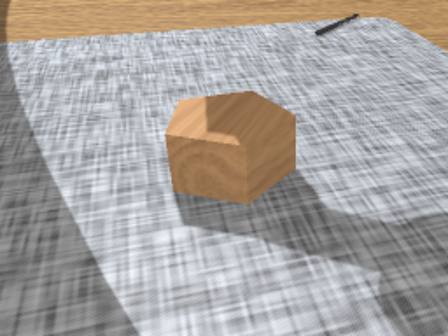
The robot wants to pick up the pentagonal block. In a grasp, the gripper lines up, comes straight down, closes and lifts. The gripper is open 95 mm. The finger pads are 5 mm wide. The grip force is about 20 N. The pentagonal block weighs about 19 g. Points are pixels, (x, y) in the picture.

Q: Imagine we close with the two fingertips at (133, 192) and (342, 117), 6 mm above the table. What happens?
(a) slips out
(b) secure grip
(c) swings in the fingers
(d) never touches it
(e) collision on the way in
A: b
